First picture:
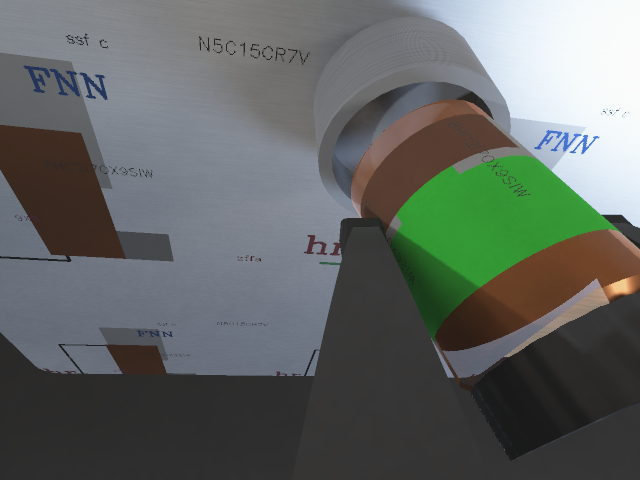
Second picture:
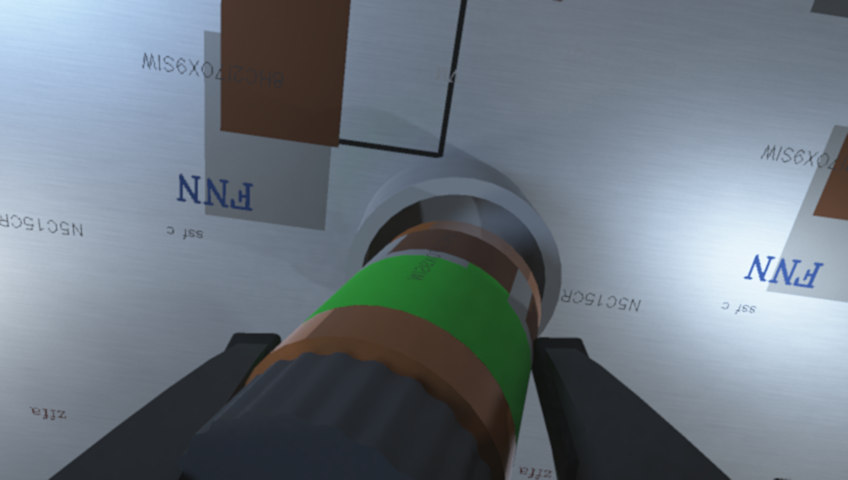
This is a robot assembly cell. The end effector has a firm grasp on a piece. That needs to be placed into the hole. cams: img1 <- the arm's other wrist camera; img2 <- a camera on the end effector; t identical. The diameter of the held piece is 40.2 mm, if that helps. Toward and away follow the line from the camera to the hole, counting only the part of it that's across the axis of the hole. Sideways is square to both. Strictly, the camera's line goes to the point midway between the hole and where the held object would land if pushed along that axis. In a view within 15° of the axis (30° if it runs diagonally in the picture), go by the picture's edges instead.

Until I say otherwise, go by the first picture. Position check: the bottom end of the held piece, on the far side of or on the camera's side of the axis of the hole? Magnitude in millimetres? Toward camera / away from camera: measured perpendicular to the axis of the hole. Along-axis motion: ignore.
2 mm to the camera's side

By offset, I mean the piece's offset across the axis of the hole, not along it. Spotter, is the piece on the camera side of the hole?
Yes

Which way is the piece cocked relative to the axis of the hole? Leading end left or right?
left

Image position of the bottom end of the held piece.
(416, 165)

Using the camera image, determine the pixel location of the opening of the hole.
(411, 157)

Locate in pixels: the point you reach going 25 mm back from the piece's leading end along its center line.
(469, 231)

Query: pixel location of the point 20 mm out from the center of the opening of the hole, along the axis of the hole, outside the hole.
(428, 208)

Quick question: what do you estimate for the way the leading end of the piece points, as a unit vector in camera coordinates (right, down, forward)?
[-0.33, -0.73, 0.59]

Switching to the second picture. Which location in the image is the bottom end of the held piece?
(454, 300)

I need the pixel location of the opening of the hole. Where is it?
(452, 284)

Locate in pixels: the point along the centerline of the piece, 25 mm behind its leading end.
(422, 356)

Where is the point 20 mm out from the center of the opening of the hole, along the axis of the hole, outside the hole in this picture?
(457, 324)

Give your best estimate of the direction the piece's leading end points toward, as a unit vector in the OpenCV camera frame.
[0.30, -0.33, 0.89]

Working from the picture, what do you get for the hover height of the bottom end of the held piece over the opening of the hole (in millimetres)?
5

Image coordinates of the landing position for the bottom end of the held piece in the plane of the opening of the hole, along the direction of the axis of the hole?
(453, 290)

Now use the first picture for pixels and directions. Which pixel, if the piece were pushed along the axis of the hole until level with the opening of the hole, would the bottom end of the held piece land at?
(412, 152)

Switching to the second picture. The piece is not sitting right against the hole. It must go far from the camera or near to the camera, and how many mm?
Near to the camera, by 2 mm.

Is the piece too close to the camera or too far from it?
Too far
